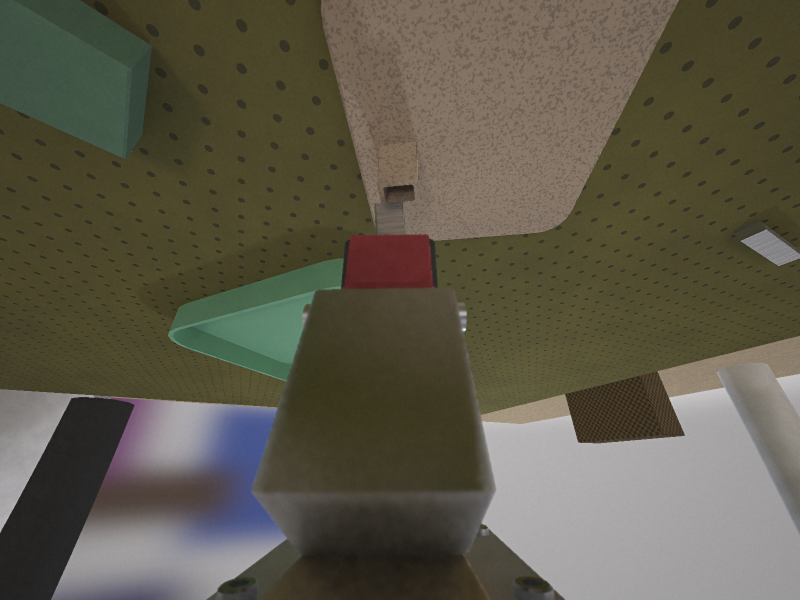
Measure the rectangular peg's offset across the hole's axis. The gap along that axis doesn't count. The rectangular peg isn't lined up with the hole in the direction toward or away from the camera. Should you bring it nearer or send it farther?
Nearer
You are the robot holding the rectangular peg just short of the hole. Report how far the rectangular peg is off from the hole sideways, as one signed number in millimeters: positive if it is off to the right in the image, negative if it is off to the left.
-3 mm
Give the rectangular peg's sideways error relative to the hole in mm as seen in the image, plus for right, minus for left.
-3 mm
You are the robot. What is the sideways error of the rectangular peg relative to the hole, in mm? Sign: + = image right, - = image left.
-3 mm
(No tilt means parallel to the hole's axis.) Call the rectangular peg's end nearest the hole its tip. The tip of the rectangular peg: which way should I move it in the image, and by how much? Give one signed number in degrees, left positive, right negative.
-4°
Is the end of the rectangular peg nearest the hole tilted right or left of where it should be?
left
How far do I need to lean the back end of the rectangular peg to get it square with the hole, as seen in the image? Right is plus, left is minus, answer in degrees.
-4°
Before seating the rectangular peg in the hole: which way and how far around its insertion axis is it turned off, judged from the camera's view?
clockwise 6°
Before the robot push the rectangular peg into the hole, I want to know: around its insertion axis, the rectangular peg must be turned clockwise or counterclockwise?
Counterclockwise
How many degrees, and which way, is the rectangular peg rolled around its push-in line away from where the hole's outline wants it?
6° clockwise.
